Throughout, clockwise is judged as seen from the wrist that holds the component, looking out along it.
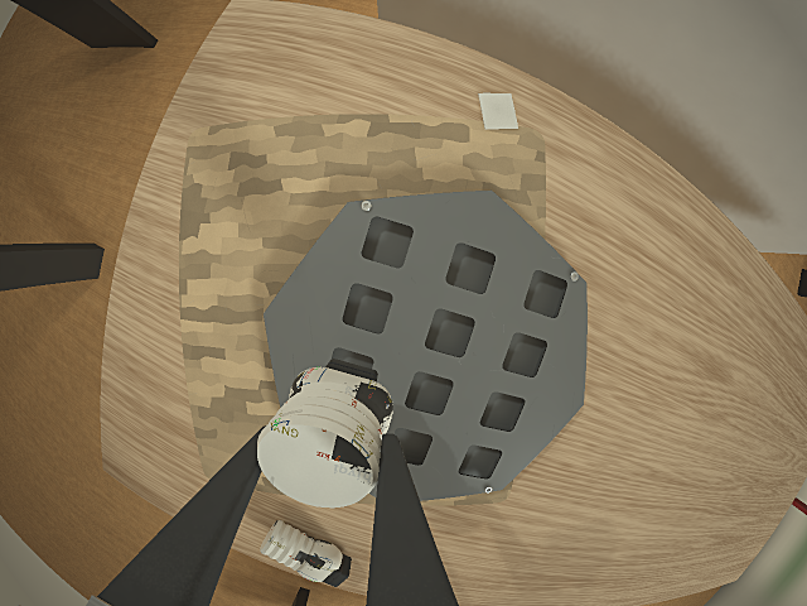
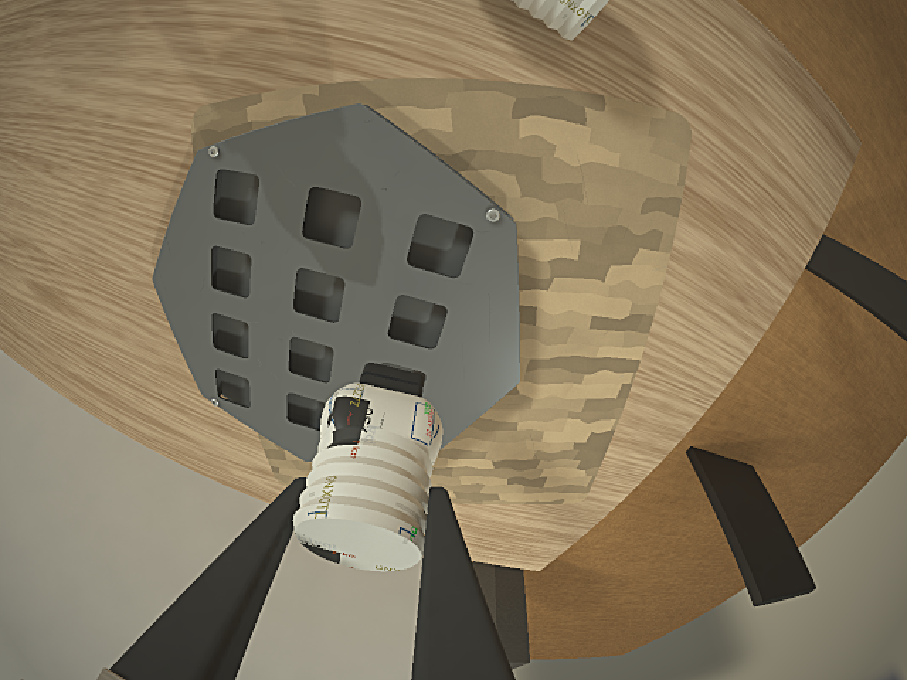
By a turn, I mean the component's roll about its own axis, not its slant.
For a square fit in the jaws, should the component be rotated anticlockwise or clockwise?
anticlockwise

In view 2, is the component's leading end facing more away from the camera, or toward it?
away
